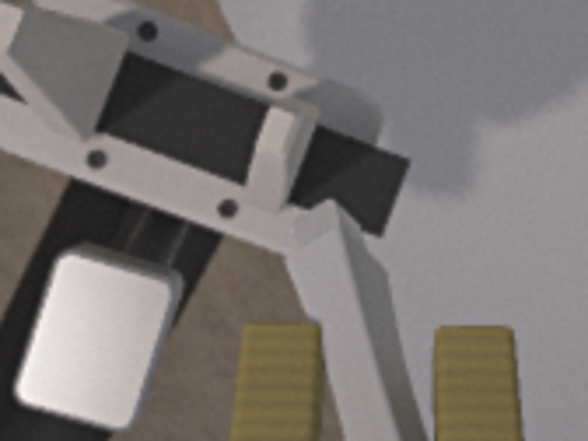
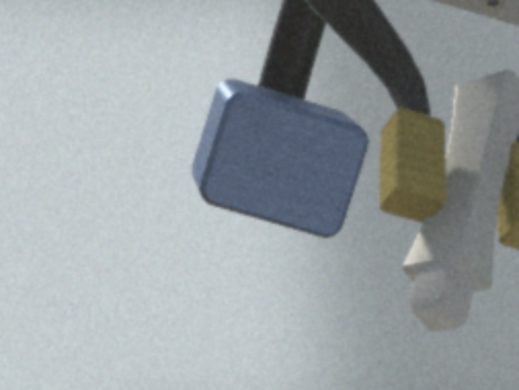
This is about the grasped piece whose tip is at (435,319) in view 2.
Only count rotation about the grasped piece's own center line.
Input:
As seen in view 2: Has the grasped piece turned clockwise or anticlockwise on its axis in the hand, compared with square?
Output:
Clockwise
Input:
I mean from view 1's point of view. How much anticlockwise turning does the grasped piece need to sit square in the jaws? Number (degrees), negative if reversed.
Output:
-30
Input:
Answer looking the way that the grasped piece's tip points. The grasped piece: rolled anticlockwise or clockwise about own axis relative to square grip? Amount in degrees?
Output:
Anticlockwise, 30°
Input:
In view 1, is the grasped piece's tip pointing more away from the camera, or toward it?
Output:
Away
